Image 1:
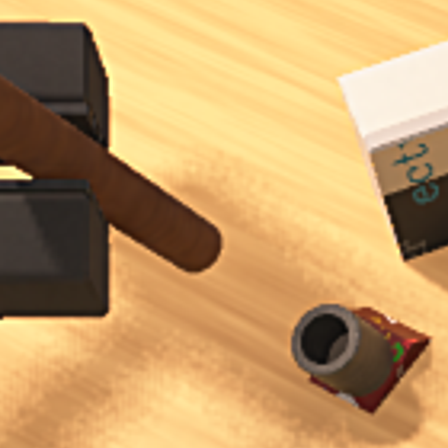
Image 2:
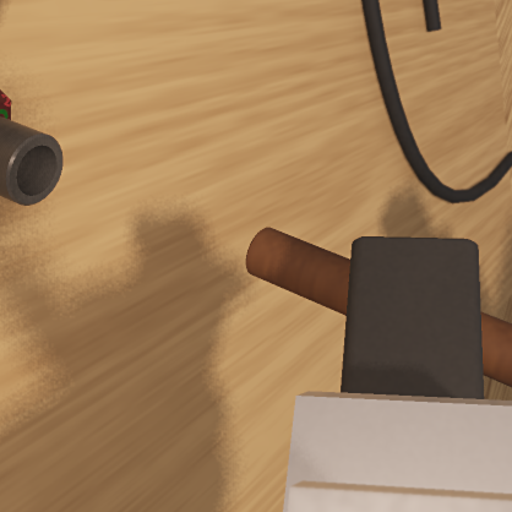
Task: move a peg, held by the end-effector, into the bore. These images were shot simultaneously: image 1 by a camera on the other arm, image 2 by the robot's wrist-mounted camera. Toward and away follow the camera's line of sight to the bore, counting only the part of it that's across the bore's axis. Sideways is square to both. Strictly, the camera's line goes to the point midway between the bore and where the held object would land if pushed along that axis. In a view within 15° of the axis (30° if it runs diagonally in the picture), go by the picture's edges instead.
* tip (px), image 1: (198, 248)
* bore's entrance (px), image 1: (324, 339)
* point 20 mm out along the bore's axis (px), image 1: (267, 301)
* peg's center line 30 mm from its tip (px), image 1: (58, 156)
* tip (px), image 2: (258, 250)
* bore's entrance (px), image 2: (37, 170)
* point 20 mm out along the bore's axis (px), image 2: (130, 209)
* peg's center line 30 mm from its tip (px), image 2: (447, 328)
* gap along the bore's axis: 42.9 mm
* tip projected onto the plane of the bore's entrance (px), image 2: (44, 163)
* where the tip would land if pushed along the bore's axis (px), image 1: (335, 338)
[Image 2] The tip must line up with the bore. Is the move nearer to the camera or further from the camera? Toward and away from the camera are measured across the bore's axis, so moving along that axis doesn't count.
nearer
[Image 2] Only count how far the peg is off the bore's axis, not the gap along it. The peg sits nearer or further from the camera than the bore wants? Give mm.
Further, 1.0 mm.
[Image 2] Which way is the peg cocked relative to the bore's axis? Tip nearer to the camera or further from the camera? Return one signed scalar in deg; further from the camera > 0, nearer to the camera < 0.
1
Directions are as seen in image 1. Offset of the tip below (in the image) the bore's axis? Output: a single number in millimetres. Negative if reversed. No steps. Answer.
-1.0
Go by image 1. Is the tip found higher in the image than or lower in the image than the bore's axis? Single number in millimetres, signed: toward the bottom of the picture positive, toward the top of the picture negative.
-1.0
